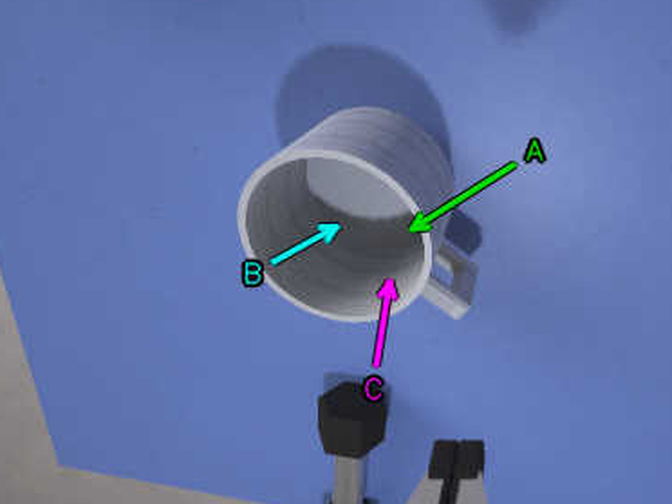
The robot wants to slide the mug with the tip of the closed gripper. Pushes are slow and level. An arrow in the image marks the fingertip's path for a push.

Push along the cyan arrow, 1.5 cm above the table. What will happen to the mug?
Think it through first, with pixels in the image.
The push goes from (273, 261) to (336, 226).
In the image, it goes mostly right.
The center of mass is at (374, 213). Projected to the push's height, it's at (381, 201).
The push's line passes through the center of mass.
Pushing right, through the center of mass, slides it with almost no turn.
Answer: It slides along with almost no turn.
